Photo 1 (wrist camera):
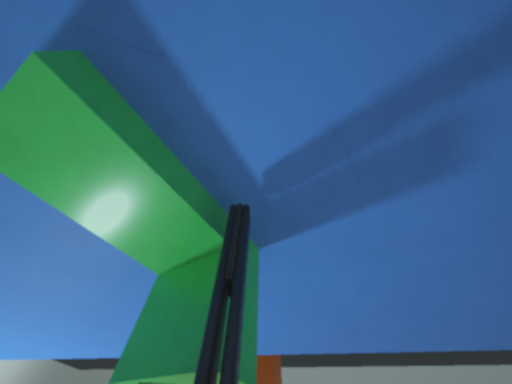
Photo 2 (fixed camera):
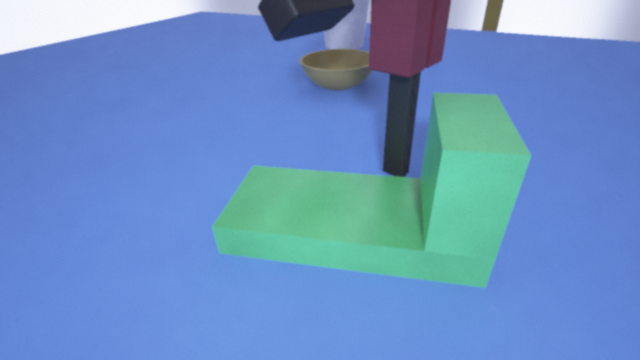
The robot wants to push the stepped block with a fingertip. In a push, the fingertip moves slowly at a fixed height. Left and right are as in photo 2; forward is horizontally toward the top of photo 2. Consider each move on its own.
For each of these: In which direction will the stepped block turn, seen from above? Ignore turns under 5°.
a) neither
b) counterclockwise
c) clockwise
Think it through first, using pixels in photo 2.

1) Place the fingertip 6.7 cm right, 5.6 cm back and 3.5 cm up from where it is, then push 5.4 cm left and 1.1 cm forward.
Center of mass: [388, 200]
Path: [593, 170] to [450, 160]
The line of the push goes through the center of mass.
That leaves almost no lever to turn it.
Answer: a

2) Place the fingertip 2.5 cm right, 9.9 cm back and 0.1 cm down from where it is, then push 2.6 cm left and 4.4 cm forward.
Center of mass: [388, 200]
Path: [512, 321] to [412, 239]
The line of the push goes through the center of mass.
The fingertip meets that side 43° from head-on, so it slides along it, and the force ends up right of the center of mass.
That turns it counterclockwise.
Answer: b

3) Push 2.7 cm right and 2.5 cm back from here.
Center of mass: [388, 200]
Path: [395, 172] to [455, 195]
Looking along the push, its line passes 3.7 cm left of the center of mass.
Pushing on the left turns it clockwise.
Answer: c

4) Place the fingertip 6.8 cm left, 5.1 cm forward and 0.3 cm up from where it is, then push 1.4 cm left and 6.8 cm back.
Center of mass: [388, 200]
Path: [288, 133] to [254, 190]
Looking along the push, its line passes 7.3 cm right of the center of mass.
Pushing on the right turns it counterclockwise.
Answer: b

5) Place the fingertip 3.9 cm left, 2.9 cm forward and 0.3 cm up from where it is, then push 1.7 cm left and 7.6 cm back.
Center of mass: [388, 200]
Path: [329, 146] to [297, 224]
Looking along the push, its line passes 4.2 cm right of the center of mass.
Pushing on the right turns it counterclockwise.
Answer: b

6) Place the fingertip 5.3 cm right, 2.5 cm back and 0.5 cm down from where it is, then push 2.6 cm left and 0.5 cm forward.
Center of mass: [388, 200]
Path: [501, 201] to [449, 196]
Looking along the push, its line passes 2.8 cm right of the center of mass.
Pushing on the right turns it counterclockwise.
Answer: b
